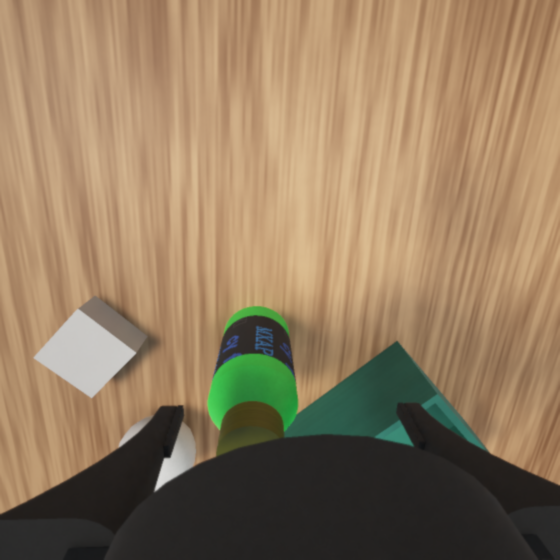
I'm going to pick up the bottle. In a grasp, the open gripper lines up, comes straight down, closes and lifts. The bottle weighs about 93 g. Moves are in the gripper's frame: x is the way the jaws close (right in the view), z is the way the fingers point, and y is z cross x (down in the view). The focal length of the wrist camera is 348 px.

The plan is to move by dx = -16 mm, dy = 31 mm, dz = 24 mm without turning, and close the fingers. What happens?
It's held firmly, and lifts cleanly.

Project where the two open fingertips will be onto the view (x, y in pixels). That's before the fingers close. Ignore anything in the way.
[163, 432] and [333, 429]
